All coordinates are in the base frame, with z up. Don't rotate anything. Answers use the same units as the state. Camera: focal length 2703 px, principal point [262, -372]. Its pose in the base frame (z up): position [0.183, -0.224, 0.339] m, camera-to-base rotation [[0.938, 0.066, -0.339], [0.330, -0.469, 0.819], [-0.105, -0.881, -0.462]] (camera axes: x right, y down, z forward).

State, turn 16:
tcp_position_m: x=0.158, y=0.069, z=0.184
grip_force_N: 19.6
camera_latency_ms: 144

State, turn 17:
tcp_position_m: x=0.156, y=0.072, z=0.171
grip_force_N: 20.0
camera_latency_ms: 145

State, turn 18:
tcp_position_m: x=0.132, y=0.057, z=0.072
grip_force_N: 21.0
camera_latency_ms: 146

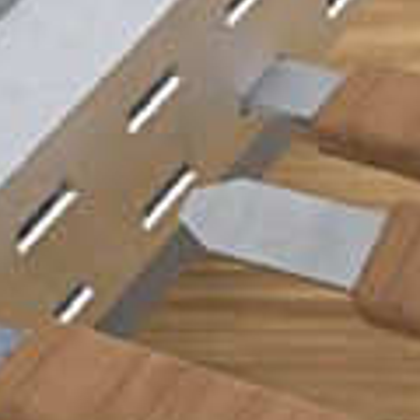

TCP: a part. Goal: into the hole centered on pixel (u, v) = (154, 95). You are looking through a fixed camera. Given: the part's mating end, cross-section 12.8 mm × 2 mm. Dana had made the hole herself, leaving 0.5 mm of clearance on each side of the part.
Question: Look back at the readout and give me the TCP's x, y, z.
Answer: x=0.132, y=0.057, z=0.072

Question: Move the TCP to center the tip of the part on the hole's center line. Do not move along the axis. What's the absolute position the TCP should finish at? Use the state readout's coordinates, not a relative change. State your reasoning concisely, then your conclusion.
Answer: Now at x=0.132, y=0.057, z=0.072
Move by x=0.003, y=0.013, z=0.008
x: 0.132 + 0.003 = 0.135
y: 0.057 + 0.013 = 0.070
z: 0.072 + 0.008 = 0.080
Final answer: x=0.135, y=0.070, z=0.080
